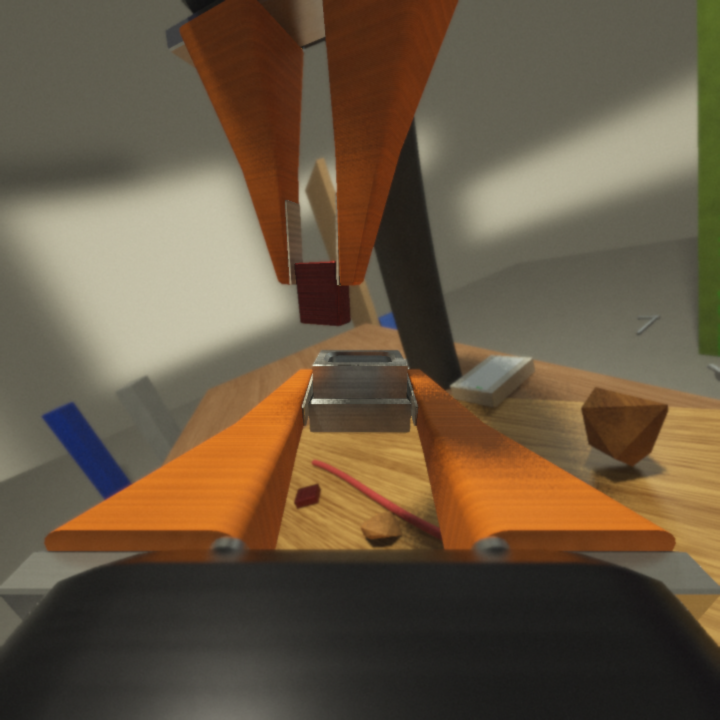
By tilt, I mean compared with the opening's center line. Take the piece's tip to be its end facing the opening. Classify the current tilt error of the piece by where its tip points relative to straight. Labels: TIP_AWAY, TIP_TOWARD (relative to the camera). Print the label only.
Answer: TIP_AWAY

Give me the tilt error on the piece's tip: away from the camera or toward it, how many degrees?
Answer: Away from the camera, 2.6°

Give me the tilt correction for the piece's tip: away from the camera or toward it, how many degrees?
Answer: Toward the camera, 2.6°

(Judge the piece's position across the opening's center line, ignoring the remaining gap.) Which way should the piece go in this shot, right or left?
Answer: It should go right.

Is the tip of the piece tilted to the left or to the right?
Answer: The tip is tilted to the right.

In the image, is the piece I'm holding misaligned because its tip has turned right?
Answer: Yes

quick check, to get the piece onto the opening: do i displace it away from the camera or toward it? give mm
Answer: toward the camera, 6.1 mm

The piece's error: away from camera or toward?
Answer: Away from the camera.
